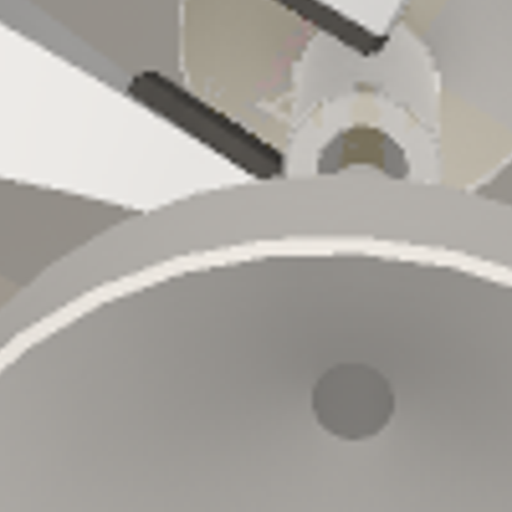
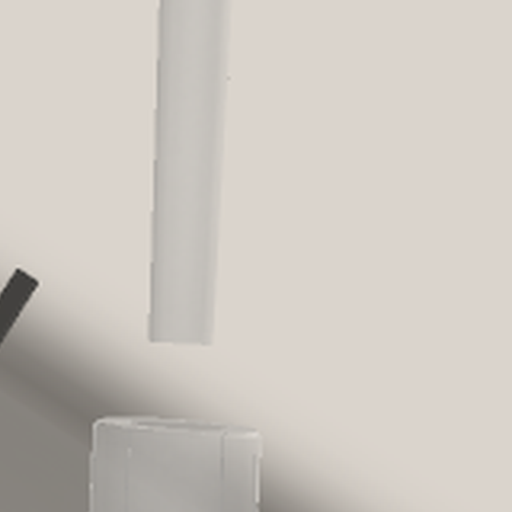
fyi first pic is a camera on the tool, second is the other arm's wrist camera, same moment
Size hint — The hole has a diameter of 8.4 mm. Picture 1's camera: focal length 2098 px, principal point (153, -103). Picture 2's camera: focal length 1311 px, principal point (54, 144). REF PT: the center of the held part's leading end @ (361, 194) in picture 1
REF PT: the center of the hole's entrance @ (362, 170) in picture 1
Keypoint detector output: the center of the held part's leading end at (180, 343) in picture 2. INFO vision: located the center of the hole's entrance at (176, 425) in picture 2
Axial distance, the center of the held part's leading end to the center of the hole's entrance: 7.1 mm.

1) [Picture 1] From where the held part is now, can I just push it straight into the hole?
Yes. It's lined up and straight, so push it straight in.
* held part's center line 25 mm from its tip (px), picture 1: (357, 293)
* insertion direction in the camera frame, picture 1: [0.11, -0.17, 0.98]
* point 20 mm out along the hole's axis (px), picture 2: (186, 198)
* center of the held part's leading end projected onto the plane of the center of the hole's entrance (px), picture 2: (177, 425)
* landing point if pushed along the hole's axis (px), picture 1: (362, 171)

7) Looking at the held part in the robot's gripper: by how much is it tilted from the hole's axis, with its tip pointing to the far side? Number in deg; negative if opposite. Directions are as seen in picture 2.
0
